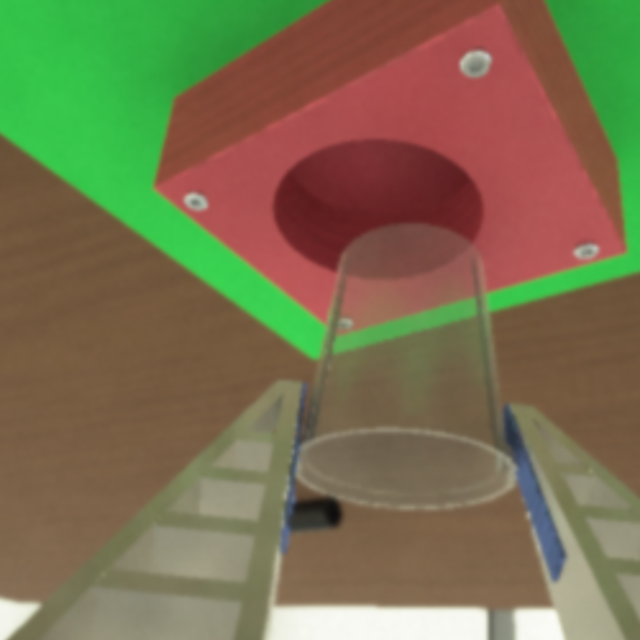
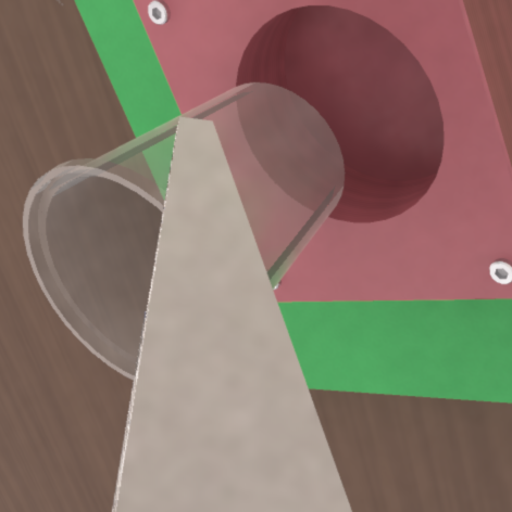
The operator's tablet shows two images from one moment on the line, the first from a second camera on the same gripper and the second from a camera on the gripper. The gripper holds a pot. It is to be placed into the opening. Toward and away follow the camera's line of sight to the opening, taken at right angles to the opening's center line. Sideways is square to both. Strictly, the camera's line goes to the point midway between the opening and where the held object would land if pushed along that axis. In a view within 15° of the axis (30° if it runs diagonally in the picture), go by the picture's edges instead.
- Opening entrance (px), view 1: x=376, y=218
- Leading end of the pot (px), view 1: x=410, y=270
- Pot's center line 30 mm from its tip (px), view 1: x=403, y=424
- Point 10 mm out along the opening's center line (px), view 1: x=373, y=265
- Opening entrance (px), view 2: x=333, y=120
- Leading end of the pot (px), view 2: x=273, y=157
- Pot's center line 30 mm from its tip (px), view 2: x=160, y=253
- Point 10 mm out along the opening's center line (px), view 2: x=300, y=148
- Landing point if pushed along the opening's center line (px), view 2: x=294, y=140
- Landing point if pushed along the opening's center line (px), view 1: x=411, y=241
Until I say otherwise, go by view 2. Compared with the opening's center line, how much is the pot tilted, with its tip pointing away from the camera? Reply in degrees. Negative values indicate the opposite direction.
0
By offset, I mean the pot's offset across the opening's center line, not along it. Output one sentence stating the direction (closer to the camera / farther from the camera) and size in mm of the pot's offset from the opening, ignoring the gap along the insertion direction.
The pot is 9 mm farther from the camera.
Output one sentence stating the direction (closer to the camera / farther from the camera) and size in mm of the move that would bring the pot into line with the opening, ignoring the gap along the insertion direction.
Move it 9 mm closer to the camera.
